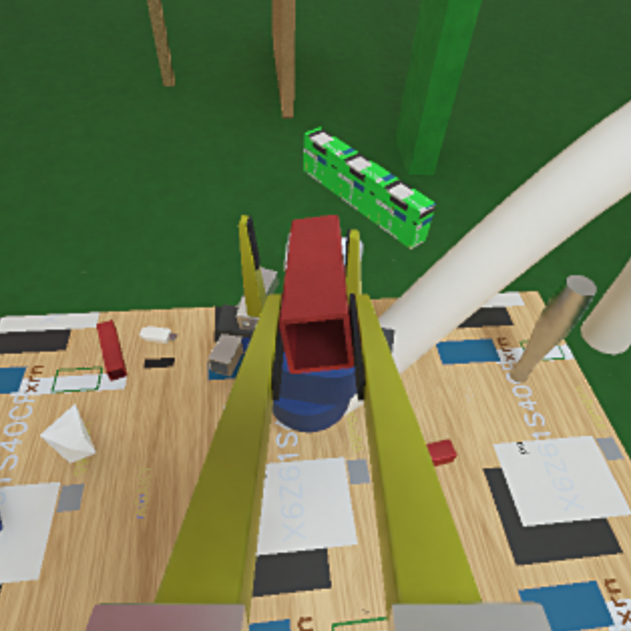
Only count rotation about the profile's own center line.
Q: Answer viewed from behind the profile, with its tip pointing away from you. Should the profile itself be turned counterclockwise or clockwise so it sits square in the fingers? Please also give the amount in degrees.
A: Clockwise, 8°
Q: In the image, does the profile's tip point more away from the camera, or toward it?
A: Away
